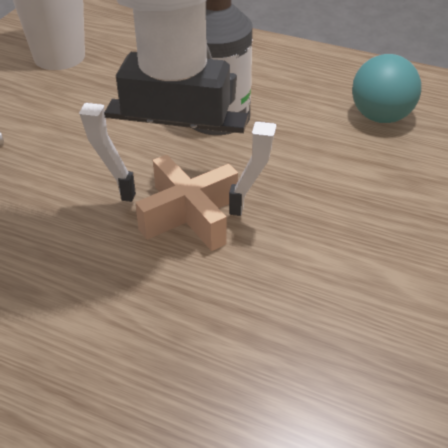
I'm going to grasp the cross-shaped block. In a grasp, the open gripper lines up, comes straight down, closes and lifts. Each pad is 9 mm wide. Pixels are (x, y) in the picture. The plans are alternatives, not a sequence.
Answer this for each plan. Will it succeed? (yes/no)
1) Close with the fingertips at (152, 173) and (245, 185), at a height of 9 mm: no
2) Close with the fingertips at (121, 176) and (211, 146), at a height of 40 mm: no
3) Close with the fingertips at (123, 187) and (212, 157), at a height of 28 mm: yes
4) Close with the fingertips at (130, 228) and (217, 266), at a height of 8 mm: no
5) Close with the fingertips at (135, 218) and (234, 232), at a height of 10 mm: yes
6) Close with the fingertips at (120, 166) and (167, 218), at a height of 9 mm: no
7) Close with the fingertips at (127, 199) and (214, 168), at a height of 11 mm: yes
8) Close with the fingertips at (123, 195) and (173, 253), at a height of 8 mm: yes
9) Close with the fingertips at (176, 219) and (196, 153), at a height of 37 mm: no
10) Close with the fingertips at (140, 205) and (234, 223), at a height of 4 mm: yes
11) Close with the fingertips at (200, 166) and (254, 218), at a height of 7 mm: yes
